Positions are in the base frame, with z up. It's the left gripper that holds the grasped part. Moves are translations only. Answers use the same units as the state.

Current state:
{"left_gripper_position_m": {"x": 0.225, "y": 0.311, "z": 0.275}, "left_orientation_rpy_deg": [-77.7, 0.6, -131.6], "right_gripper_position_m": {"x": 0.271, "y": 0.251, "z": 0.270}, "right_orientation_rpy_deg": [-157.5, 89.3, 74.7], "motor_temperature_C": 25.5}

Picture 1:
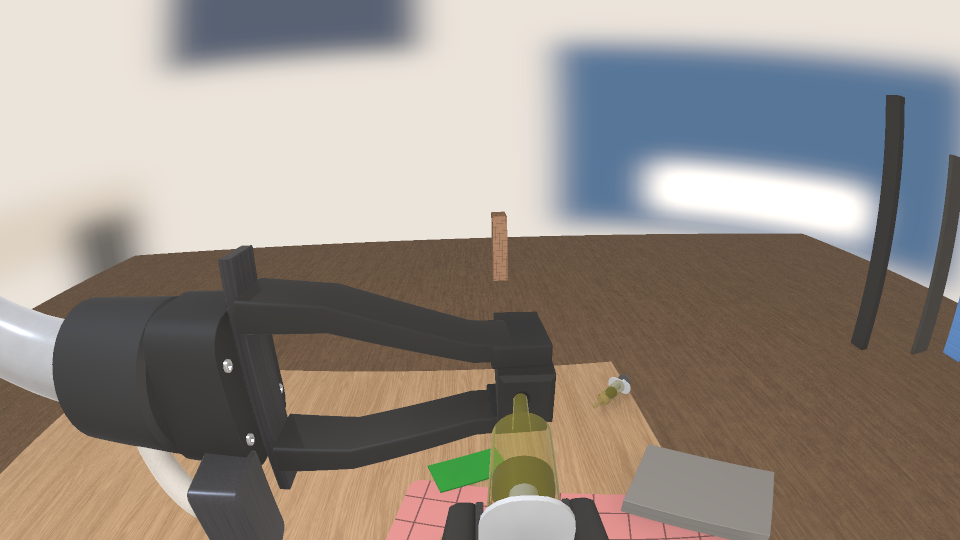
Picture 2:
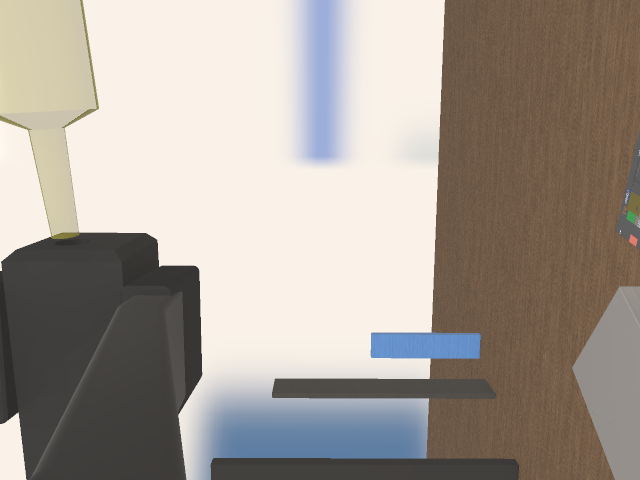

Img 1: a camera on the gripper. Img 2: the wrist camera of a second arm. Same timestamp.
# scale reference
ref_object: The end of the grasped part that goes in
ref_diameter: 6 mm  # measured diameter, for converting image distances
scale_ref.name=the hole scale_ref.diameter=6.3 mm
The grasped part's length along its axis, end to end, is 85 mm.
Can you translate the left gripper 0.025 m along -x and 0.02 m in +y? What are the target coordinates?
{"x": 0.200, "y": 0.331, "z": 0.275}
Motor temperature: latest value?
25.5 C
